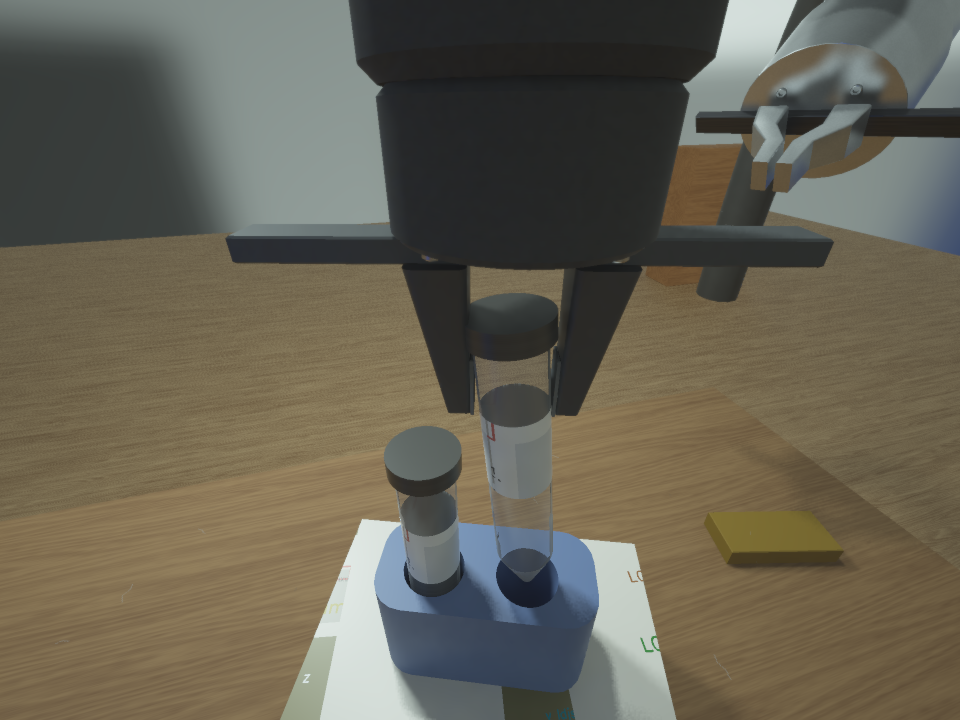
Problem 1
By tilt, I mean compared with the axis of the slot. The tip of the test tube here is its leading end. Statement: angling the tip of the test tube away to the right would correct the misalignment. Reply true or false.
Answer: false
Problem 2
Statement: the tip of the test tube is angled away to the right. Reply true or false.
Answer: true
